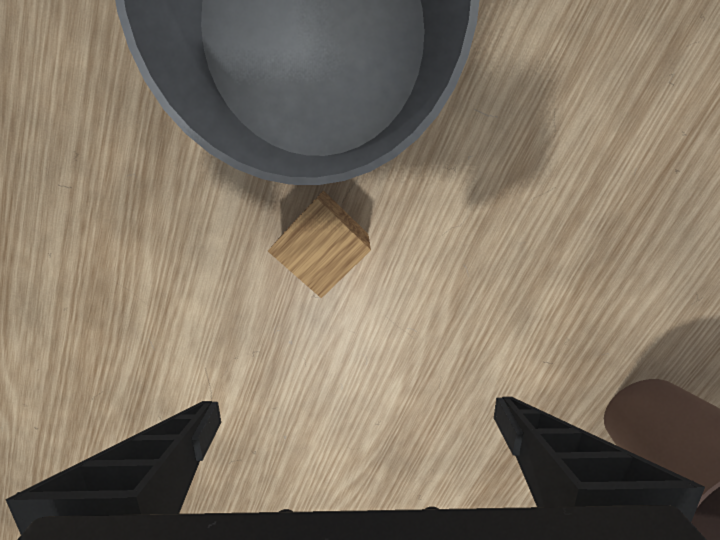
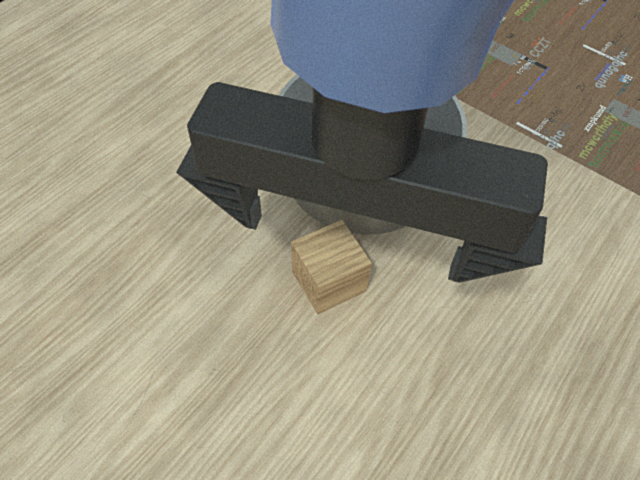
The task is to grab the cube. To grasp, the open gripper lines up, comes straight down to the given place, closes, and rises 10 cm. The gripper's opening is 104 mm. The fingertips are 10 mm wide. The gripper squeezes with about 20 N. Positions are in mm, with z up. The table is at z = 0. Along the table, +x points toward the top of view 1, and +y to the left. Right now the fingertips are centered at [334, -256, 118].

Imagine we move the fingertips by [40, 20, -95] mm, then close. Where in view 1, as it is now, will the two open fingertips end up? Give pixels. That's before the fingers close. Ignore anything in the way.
[236, 245] and [410, 244]

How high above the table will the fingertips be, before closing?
23 mm

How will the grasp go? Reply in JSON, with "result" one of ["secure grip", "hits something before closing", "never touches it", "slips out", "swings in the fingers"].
{"result": "secure grip"}
